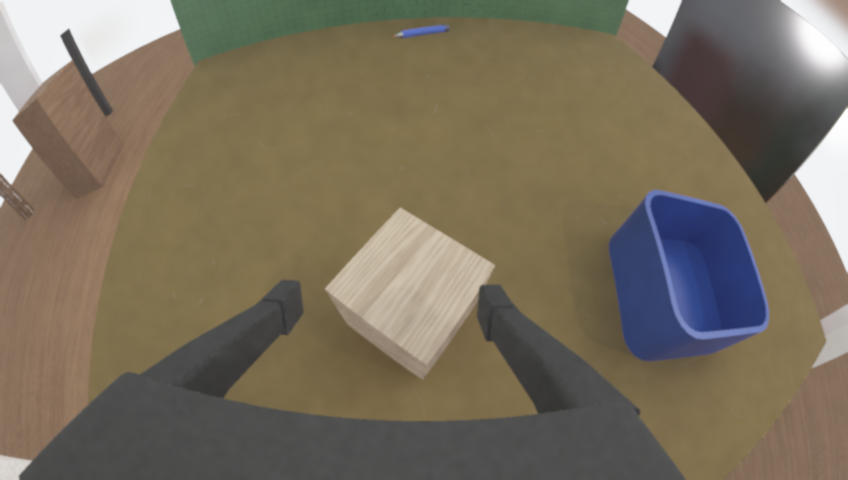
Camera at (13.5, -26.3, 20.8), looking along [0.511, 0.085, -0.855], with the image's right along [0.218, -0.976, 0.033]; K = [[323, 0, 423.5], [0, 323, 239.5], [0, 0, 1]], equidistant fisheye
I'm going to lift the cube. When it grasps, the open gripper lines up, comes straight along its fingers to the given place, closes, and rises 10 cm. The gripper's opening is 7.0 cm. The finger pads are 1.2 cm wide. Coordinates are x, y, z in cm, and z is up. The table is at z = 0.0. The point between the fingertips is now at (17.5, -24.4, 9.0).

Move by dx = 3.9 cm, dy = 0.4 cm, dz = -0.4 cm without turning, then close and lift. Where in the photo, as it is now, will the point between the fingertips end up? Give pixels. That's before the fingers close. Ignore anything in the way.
(403, 223)

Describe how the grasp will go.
The fingers miss it, and close on air.
